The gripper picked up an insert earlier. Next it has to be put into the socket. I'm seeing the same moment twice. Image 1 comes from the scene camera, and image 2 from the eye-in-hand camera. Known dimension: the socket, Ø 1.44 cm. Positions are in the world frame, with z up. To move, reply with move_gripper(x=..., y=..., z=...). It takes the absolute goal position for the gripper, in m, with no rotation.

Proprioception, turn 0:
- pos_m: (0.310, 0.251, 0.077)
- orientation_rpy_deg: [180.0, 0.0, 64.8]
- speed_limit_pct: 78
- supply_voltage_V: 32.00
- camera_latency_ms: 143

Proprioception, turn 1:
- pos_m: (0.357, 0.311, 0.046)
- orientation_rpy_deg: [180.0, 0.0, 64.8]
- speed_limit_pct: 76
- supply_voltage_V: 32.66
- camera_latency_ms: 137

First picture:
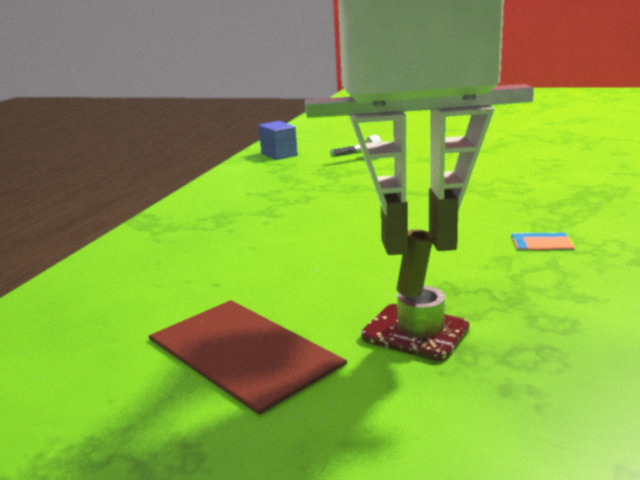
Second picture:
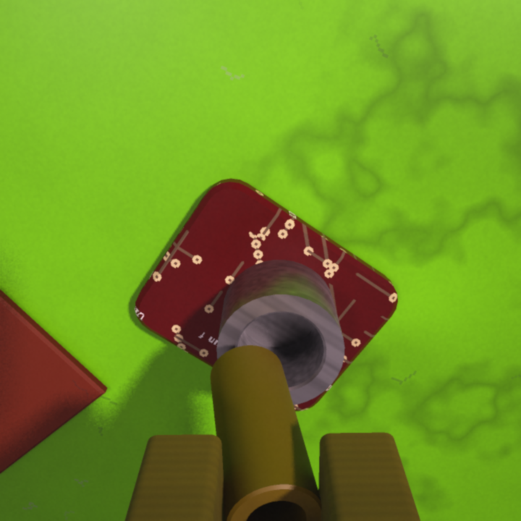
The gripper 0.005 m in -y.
move_gripper(x=0.357, y=0.306, z=0.046)

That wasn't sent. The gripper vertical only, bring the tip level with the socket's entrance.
move_gripper(x=0.357, y=0.311, z=0.042)
